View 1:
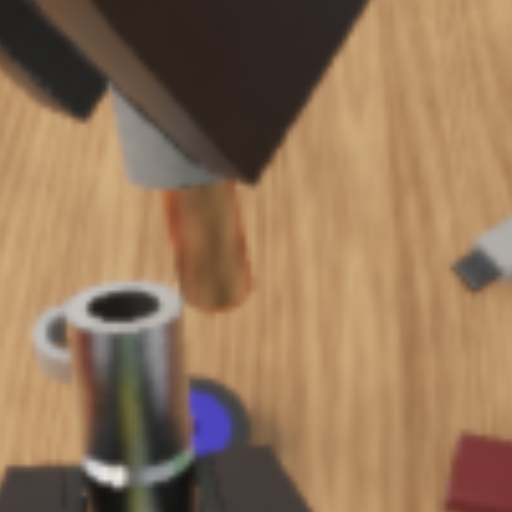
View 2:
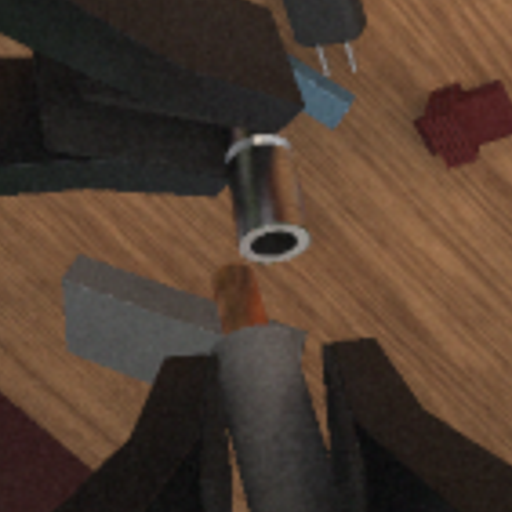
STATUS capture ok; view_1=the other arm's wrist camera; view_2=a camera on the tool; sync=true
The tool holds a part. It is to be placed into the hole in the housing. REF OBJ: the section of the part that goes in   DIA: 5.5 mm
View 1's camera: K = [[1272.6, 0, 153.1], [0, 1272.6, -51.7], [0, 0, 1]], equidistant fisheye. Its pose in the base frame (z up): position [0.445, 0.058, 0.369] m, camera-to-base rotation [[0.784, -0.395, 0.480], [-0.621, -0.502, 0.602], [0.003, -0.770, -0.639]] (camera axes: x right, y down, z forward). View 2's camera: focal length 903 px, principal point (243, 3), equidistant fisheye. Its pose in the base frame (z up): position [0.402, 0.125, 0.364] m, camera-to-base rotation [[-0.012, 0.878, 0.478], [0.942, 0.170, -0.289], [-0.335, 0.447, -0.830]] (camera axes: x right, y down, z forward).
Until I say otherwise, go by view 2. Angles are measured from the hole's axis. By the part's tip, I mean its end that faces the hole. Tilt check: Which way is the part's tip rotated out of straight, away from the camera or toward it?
The tip is rotated 3° away from the camera.
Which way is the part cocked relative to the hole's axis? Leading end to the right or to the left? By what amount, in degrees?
7 degrees left
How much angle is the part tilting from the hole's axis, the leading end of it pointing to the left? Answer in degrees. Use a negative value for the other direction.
7
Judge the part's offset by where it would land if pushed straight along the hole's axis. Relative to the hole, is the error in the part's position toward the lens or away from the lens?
Away from the lens
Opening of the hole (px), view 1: (123, 306)
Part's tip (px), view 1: (219, 302)
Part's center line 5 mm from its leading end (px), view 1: (208, 241)
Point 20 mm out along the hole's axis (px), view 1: (102, 52)
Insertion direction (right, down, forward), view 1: [0.07, 0.98, 0.17]
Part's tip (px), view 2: (231, 271)
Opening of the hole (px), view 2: (274, 243)
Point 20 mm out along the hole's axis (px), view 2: (298, 395)
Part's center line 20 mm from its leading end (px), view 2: (269, 413)
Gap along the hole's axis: 0 mm
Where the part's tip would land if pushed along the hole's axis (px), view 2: (230, 268)
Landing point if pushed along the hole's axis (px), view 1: (219, 307)
